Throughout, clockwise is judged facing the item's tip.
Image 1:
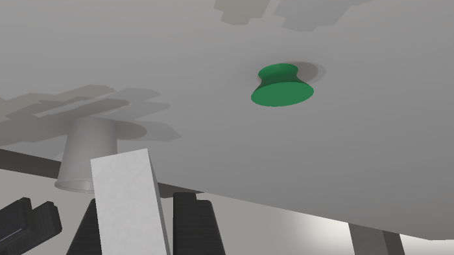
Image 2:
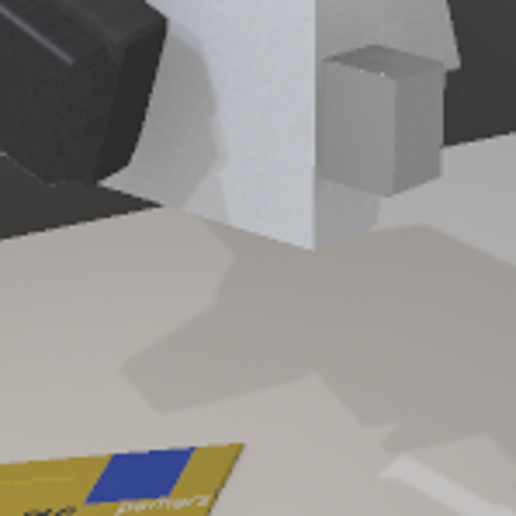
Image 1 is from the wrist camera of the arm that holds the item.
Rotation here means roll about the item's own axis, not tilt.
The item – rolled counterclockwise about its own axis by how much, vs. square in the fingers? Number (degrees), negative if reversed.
-12
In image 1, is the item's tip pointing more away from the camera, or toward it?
Away
